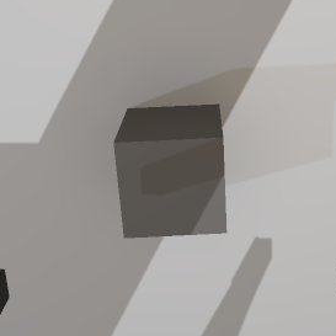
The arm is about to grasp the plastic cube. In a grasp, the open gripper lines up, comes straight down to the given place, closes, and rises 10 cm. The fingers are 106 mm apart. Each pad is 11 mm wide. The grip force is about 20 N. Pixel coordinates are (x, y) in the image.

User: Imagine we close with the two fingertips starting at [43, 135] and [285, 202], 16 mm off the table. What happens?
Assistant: It's held firmly, and lifts cleanly.
